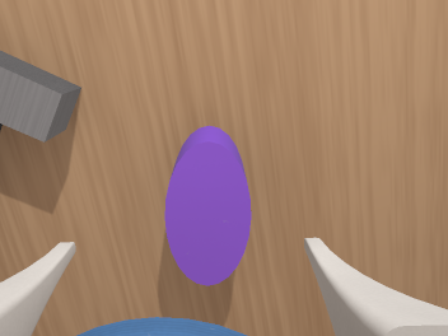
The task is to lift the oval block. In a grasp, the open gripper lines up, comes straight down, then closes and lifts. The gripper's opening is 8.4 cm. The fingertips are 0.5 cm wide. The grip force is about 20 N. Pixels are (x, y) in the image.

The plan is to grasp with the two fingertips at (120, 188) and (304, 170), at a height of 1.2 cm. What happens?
It's held firmly, and lifts cleanly.
